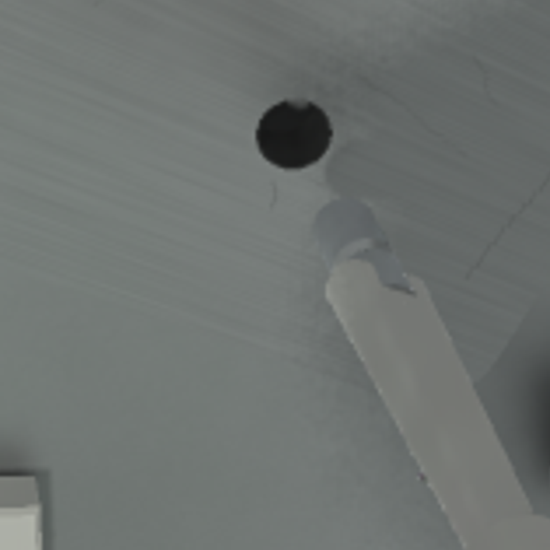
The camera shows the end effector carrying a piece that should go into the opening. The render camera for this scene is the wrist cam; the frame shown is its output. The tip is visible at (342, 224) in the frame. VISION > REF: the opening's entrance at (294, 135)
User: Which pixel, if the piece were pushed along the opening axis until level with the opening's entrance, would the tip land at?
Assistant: (323, 176)
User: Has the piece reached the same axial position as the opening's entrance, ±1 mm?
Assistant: No
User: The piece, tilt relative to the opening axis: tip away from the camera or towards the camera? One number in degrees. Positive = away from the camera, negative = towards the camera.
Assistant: -6
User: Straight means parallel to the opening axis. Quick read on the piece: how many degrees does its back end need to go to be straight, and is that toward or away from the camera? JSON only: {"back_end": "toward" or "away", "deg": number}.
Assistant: {"back_end": "toward", "deg": 6}
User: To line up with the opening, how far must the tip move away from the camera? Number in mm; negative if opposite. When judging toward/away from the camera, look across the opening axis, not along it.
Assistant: -4.7
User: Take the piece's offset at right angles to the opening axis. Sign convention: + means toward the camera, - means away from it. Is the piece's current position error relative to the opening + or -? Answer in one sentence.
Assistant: The error is -.
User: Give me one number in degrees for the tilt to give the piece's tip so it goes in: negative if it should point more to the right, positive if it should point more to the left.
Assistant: -4°
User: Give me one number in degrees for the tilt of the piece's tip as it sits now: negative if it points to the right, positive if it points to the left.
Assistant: +4°
